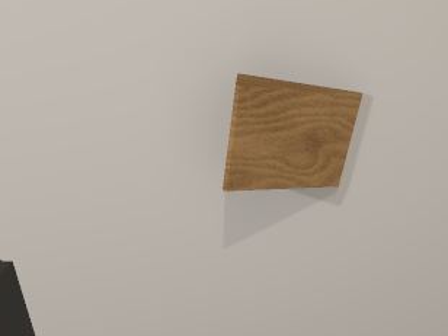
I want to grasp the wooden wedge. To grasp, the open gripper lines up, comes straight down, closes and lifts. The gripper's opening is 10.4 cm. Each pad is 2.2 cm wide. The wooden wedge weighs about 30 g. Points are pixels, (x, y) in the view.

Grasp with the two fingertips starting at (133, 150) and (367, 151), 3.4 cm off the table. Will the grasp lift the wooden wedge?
No
